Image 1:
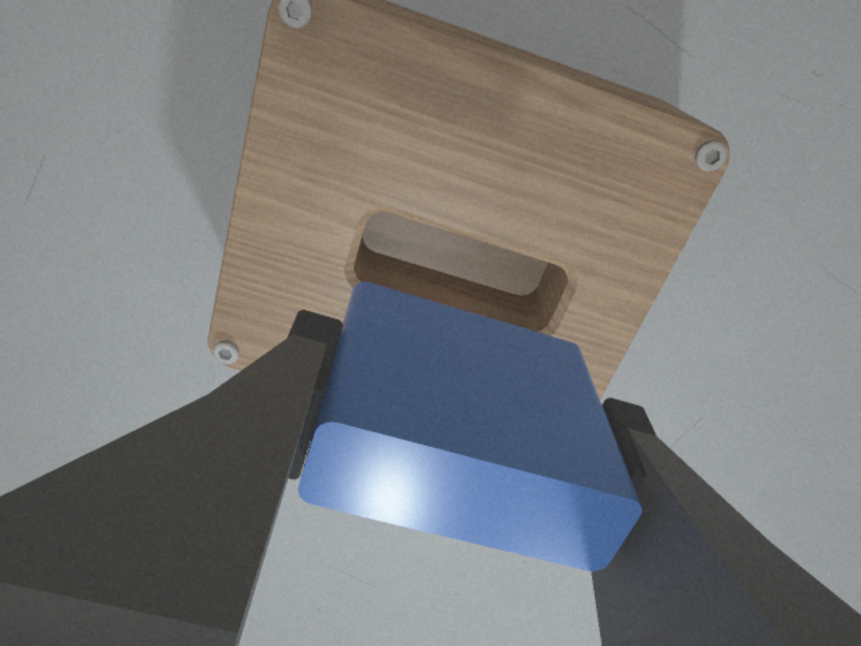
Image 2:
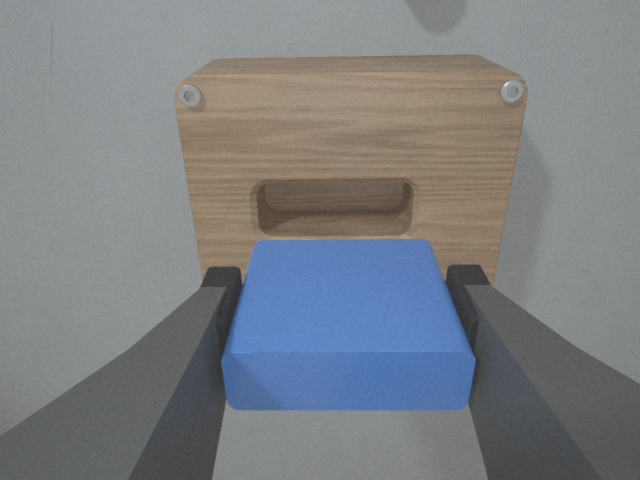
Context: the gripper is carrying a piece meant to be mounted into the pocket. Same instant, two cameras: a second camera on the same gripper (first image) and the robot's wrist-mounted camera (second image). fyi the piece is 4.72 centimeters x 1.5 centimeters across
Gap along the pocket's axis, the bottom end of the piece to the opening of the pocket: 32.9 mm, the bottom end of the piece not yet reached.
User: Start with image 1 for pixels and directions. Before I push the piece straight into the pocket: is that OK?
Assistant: Yes. It's lined up and straight, so slide it straight in.
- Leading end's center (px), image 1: (460, 344)
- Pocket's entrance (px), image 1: (461, 278)
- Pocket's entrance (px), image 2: (334, 212)
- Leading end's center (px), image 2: (341, 264)
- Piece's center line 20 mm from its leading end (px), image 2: (343, 308)
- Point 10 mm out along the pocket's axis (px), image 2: (335, 226)
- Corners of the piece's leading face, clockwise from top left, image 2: (252, 240), (431, 238), (426, 286), (256, 287)
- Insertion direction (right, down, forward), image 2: [0.01, -0.47, 0.88]
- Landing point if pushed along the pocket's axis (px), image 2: (338, 212)
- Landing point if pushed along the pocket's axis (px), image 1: (456, 276)
